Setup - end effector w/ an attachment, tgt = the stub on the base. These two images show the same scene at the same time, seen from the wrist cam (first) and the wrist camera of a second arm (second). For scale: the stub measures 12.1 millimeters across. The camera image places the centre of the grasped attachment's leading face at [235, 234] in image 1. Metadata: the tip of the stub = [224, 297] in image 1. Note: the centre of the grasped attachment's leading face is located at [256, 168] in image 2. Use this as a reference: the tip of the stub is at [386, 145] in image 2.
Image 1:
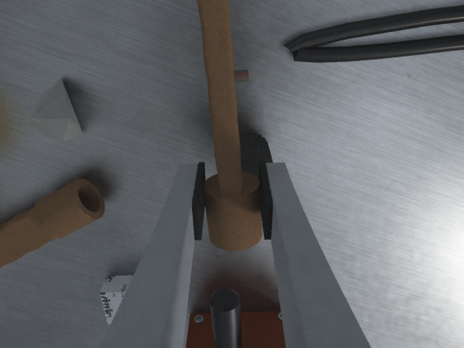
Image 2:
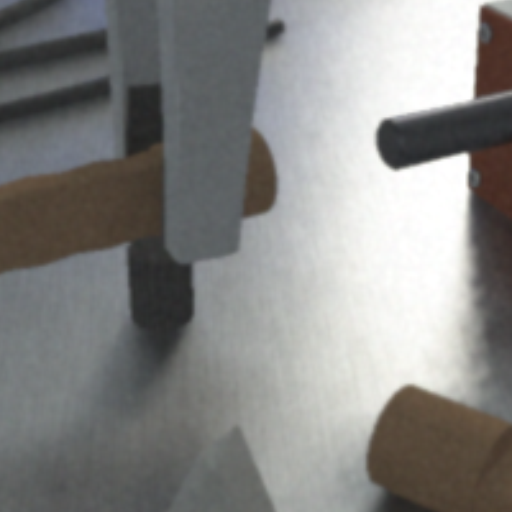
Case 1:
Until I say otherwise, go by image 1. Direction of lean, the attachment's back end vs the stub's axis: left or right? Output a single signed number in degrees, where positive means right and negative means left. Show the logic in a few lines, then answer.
Leading end at [235, 234]
50 mm back along its center line: [223, 99]
If it were straight, that would be at [228, 99]
The difference has a component of 5.4 px left
At about 3.3 px/mm, that's 5.4 / 3.3 = 1.6 mm
Its back end leans asin(1.6 / 50) = 2° that way, so its leading end points right
Answer: -2
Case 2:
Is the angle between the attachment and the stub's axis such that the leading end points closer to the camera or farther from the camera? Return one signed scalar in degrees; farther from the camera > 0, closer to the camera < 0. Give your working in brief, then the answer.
If it were straight, the attachment would be seen about 55° from end-on
It's seen about 54° from end-on
Its back end leans 55 - 54 = 1° closer to the camera, so its leading end points farther from the camera
Answer: 1
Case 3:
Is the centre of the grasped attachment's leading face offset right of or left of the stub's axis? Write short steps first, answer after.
Leading end at [235, 234], stub at [224, 297]
Gap along the axis ≈ 29.3 mm
Pushed straight on, it lands at [238, 294]
Its miss has a component of 14.4 px right
Scale that way ≈ 2.49 px/mm
Offset = 14.4 / 2.49 = 5.8 mm
Answer: Right
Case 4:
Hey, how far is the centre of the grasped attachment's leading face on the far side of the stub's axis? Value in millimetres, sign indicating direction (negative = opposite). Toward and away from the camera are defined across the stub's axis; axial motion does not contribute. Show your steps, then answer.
Image 1: leading end at [235, 234], stub at [224, 297]
Image 2: leading end at [256, 168], stub at [386, 145]
Let g be the gap along the axis, d the offset away from image 1's camera, and s the offset to the right in image 1
s ≈ 5.8 mm
In image 1 it looks 21.5 mm out along the axis: 0.71 g + 0.71 d - 0.02 s = 21.5
In image 2 it looks -1.5 mm across the axis (down is positive): 0.89 d - 0.45 s = -1.5
Solving: g = 29.2 mm, d = 1.2 mm
Answer: 1.2
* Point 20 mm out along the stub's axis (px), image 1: [221, 258]
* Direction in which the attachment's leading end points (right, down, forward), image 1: [0.09, 0.89, 0.45]
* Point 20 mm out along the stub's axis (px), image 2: [307, 164]
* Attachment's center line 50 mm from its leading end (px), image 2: [31, 222]
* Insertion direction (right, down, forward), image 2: [0.87, -0.21, 0.44]
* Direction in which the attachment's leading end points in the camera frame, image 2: [0.86, -0.21, 0.47]
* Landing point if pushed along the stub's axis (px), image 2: [373, 141]
